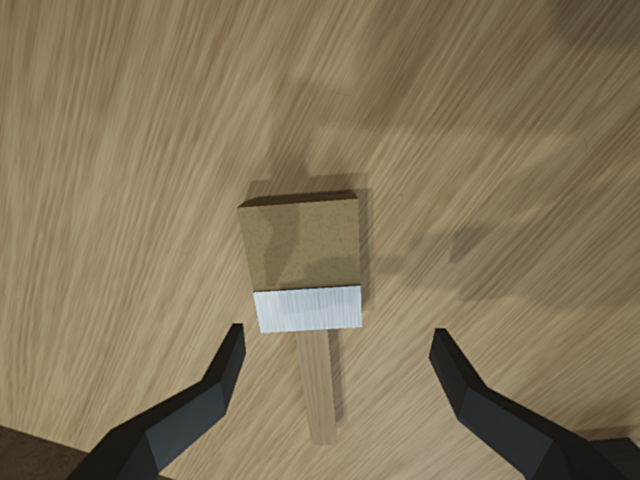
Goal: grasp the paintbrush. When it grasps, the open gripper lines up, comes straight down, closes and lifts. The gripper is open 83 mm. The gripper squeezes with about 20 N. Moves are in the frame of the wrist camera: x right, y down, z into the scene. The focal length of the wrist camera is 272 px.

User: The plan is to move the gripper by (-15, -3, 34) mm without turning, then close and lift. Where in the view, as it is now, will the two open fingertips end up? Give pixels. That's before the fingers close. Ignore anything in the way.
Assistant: (235, 312) and (381, 315)

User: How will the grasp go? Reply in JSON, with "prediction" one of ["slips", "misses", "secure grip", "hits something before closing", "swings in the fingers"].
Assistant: {"prediction": "secure grip"}
